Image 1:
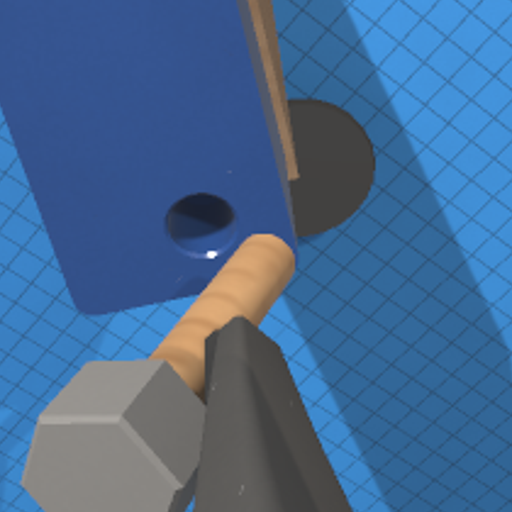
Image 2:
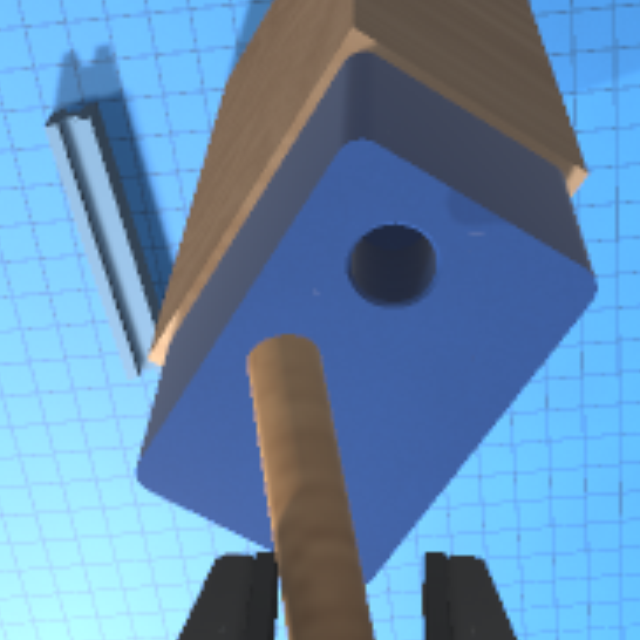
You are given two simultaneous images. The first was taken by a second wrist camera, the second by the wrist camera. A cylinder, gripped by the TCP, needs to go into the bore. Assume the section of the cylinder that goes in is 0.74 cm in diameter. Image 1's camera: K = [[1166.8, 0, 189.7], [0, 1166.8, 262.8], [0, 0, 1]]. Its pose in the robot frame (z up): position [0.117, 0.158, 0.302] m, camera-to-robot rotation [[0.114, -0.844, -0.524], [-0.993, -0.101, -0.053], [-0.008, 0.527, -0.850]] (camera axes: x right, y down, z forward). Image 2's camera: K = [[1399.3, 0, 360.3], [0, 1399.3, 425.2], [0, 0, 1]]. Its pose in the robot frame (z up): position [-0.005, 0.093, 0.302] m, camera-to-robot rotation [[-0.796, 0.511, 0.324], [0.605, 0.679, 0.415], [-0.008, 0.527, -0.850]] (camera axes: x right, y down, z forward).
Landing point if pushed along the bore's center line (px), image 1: [258, 176]
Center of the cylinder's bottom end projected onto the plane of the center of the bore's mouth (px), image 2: [294, 263]
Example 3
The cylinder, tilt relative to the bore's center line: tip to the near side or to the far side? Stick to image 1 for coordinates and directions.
Far side
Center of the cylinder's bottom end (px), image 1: [266, 261]
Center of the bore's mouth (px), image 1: [201, 226]
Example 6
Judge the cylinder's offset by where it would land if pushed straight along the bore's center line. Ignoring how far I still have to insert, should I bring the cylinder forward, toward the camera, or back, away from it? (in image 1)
I should bring it back.
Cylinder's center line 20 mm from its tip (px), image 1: [211, 335]
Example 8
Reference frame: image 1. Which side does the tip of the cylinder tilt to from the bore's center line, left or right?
Right
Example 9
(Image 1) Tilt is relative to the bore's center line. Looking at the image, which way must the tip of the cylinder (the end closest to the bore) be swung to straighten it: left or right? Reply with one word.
left
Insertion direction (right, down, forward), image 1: [0.01, -0.53, 0.85]
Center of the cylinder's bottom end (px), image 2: [284, 360]
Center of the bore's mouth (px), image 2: [393, 265]
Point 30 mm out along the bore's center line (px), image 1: [201, 350]
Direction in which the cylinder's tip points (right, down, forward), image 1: [0.35, -0.40, 0.84]
